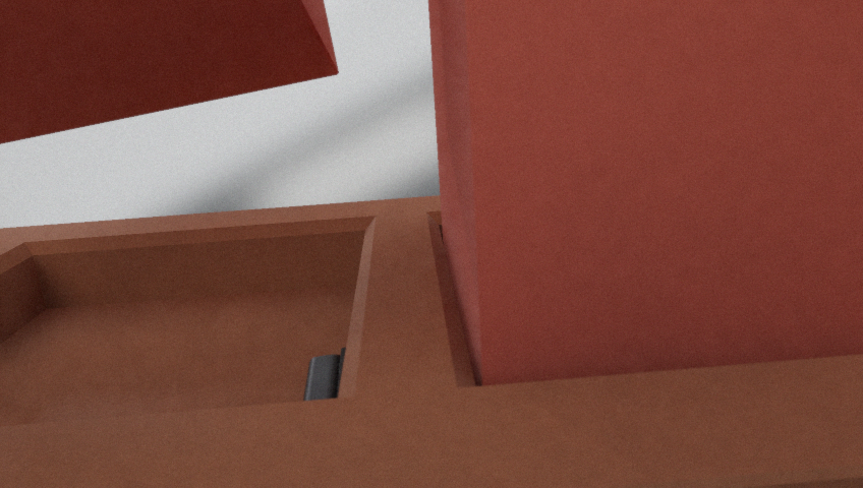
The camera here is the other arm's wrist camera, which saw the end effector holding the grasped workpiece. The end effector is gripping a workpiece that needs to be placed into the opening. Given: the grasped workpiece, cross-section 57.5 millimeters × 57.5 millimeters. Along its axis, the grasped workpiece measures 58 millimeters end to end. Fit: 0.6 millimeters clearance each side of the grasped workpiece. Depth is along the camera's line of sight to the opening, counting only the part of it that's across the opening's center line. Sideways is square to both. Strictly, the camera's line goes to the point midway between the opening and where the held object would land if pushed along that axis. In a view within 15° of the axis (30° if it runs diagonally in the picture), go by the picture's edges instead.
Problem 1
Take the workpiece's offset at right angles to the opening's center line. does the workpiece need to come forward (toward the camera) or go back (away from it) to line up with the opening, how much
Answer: back, 2 mm
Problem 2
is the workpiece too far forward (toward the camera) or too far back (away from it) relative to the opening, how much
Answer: too far forward, 2 mm
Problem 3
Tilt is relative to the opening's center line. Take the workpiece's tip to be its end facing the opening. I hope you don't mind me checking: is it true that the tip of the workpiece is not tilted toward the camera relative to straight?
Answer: No
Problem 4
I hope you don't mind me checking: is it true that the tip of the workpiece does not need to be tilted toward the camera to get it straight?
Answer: Yes
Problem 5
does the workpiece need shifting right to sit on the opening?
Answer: yes
